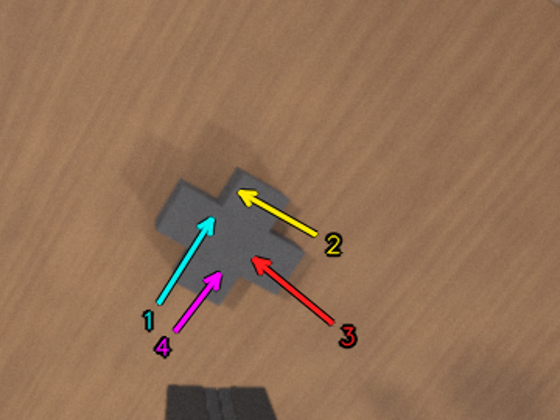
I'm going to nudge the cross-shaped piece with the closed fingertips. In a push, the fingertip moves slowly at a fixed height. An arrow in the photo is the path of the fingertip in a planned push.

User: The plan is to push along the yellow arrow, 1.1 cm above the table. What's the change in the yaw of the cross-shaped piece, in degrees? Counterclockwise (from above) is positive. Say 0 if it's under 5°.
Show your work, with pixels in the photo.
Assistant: The push goes from [315, 234] to [241, 192].
In the photo, it goes mostly left.
The center of mass is at [228, 236].
The push's line passes above the center of mass.
Pushing left, above the center of mass, turns it counterclockwise.
Answer: 35
